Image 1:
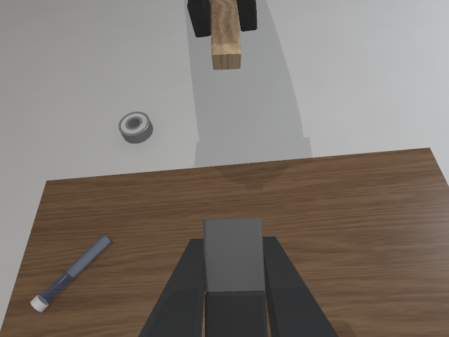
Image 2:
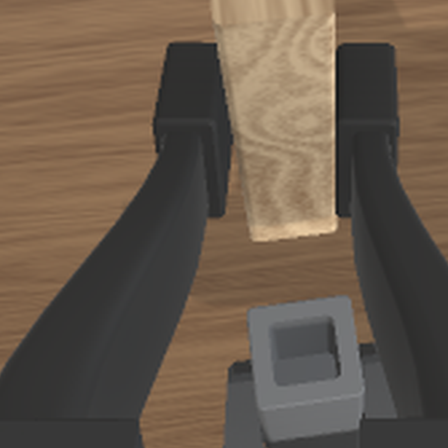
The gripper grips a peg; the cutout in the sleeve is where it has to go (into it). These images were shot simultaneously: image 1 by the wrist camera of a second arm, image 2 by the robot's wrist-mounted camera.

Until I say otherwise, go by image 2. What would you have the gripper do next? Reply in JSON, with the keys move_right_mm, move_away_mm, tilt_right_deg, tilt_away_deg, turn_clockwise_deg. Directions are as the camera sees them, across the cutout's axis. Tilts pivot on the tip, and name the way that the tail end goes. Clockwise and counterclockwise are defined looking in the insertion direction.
{"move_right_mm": 0.2, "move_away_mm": 0.0, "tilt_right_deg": 0, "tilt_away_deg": 0, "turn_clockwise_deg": 0}

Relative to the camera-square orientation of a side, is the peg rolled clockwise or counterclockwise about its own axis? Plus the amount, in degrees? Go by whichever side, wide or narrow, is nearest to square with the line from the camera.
counterclockwise, 2 degrees

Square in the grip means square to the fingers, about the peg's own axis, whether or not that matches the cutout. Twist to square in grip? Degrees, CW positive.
+8°

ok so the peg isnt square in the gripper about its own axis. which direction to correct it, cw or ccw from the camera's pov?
cw

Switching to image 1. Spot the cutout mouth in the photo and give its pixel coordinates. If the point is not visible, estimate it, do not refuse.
(232, 220)

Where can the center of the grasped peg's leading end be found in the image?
(226, 62)

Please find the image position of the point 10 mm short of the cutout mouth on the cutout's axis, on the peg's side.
(231, 194)

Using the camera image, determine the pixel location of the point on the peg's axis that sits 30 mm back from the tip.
(224, 2)

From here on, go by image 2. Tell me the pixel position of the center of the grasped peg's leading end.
(289, 198)

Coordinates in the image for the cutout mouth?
(304, 350)

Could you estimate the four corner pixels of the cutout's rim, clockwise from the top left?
(267, 323), (332, 314), (342, 377), (274, 387)

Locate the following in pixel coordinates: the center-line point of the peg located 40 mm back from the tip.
(274, 42)

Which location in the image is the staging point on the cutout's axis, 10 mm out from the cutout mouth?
(302, 333)

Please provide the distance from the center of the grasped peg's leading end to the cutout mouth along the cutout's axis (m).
0.0683 m

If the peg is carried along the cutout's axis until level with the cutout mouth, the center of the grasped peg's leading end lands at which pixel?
(303, 350)

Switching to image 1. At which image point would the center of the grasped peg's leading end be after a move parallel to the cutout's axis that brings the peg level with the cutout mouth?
(231, 220)
